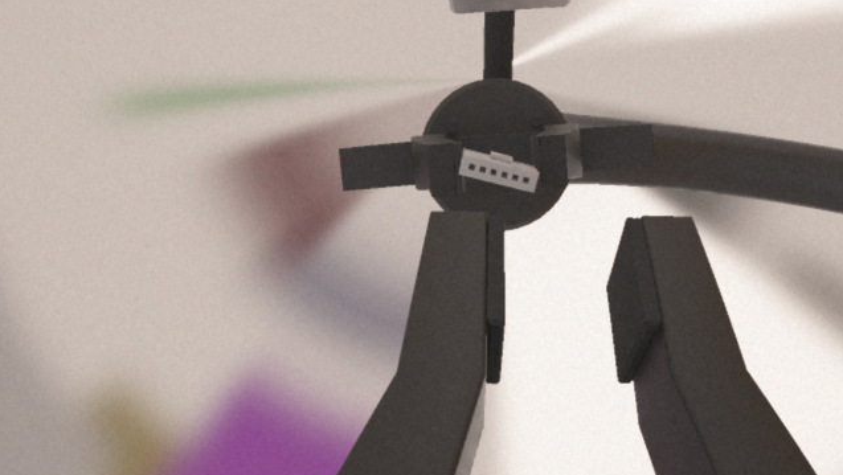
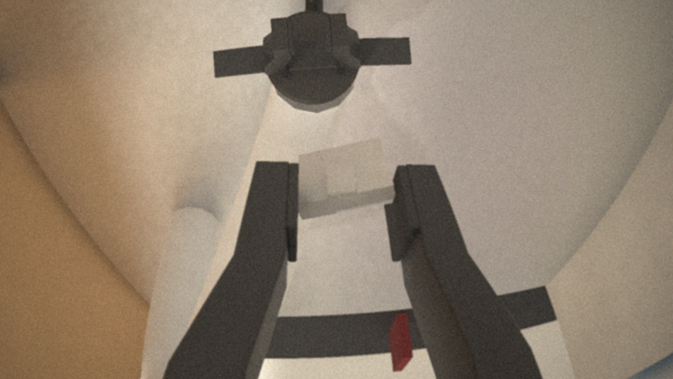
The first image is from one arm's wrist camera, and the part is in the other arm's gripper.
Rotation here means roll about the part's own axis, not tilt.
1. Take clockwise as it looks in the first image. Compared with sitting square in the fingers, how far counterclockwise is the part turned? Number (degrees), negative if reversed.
-19

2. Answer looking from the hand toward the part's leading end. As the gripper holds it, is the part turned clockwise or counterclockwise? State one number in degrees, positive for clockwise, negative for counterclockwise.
-19

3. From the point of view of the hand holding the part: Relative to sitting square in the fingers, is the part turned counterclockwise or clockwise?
Counterclockwise
